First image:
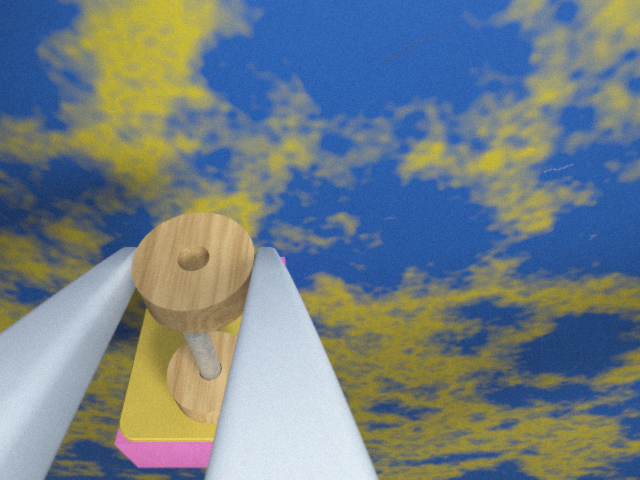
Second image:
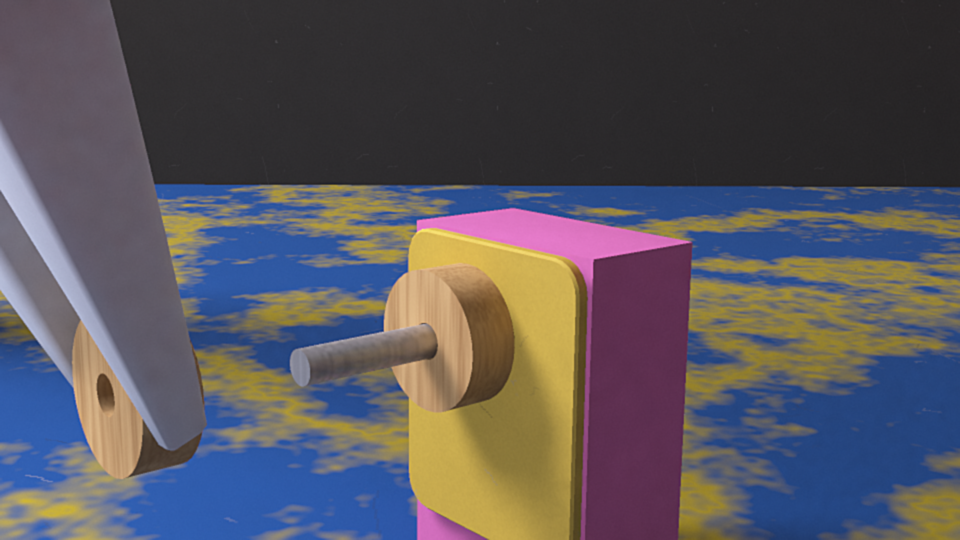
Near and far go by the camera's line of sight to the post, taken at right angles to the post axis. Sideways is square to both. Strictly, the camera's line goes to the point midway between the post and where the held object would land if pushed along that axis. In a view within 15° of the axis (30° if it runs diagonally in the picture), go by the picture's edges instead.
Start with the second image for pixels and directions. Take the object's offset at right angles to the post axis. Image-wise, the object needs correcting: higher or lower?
Lower
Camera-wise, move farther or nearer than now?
Nearer
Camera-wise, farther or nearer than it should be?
Farther
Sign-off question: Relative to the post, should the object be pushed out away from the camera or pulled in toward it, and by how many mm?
In toward the camera, 6.4 mm
